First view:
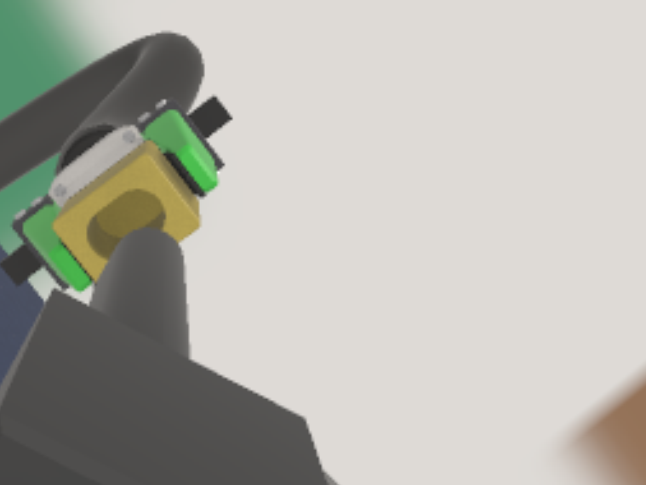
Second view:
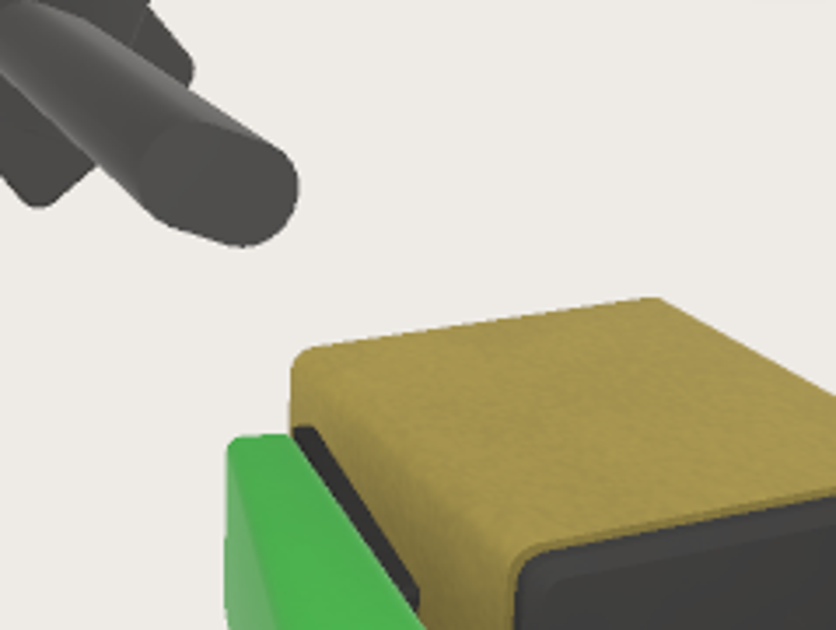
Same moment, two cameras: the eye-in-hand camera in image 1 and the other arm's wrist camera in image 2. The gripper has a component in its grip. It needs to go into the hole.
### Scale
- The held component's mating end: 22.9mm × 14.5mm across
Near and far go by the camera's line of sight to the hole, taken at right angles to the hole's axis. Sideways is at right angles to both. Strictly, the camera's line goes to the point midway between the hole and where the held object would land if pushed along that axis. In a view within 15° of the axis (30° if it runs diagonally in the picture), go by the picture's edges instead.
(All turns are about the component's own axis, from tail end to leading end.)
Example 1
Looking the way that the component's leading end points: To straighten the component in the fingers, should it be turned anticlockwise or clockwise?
anticlockwise
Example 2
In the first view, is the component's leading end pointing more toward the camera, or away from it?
away
